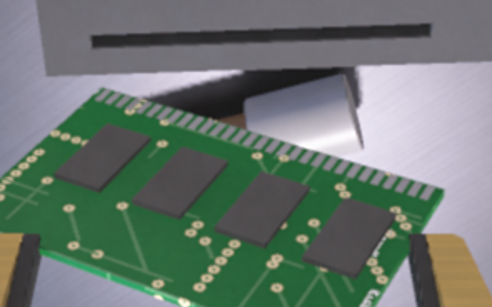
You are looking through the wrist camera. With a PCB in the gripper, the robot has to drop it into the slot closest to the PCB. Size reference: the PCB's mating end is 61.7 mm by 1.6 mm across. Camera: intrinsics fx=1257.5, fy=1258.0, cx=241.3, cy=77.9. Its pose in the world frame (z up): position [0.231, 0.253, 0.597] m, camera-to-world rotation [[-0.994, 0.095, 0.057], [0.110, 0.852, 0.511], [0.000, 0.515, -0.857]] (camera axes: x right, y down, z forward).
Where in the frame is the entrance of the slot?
[260, 36]

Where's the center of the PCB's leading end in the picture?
[263, 138]

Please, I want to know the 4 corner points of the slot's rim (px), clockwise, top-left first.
[91, 35], [430, 24], [430, 36], [92, 47]

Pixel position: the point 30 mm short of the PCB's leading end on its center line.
[168, 247]

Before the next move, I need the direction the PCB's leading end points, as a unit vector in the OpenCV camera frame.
[0.47, -0.49, 0.74]

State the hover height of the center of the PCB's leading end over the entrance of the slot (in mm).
34 mm

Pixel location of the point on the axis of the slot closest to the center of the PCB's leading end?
[263, 138]

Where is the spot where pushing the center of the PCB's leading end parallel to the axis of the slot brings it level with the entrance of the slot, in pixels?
[260, 36]

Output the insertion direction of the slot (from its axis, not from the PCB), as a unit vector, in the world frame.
[0.00, 0.00, -1.00]

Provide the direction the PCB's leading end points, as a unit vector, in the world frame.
[-0.47, 0.02, -0.88]

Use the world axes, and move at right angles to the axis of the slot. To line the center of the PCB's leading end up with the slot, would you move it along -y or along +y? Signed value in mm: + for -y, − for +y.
0

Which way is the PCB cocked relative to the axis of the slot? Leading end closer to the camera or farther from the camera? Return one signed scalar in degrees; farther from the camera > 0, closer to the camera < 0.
-1

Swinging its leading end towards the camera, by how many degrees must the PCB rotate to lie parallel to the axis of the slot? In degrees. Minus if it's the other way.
-1

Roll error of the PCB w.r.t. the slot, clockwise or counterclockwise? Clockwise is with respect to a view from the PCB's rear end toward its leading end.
clockwise

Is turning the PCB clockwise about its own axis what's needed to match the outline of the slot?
no

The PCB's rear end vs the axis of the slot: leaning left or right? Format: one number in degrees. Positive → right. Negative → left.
-28

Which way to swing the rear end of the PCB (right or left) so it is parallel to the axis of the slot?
right
